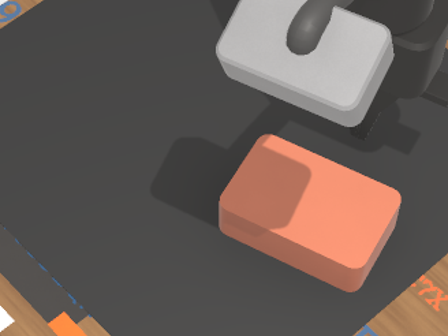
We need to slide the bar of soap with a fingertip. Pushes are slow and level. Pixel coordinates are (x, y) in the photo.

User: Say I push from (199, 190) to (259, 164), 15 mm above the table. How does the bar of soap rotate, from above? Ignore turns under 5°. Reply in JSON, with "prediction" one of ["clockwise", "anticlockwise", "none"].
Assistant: {"prediction": "clockwise"}
